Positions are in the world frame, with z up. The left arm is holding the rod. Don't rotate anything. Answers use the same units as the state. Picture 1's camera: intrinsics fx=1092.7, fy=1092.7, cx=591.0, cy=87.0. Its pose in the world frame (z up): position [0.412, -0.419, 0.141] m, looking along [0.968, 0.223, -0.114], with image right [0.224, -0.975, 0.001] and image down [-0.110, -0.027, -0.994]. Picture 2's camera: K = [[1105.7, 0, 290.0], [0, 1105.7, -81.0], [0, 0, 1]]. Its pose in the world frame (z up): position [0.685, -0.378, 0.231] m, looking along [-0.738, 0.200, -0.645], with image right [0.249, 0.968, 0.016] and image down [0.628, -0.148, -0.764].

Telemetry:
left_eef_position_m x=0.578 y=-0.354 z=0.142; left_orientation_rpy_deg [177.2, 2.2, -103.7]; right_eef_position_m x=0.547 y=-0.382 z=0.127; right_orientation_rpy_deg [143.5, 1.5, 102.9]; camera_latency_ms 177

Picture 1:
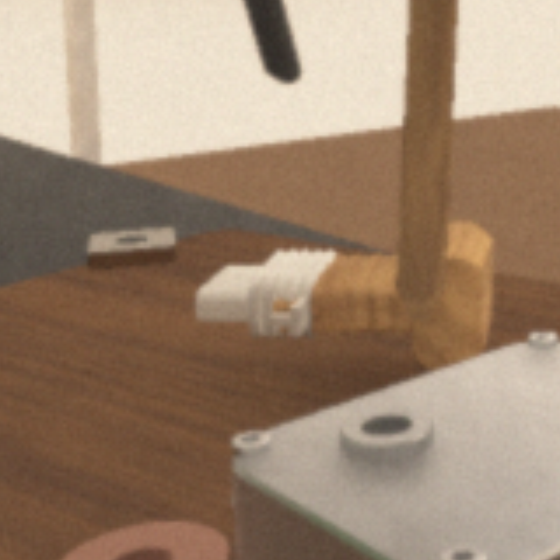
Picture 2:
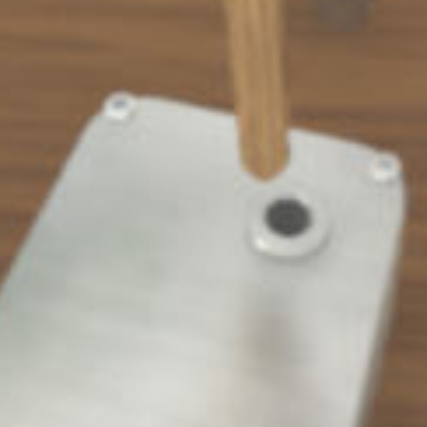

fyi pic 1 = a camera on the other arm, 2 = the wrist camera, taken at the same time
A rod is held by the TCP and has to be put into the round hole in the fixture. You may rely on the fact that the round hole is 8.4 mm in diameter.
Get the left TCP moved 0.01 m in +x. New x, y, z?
x=0.588 y=-0.354 z=0.142
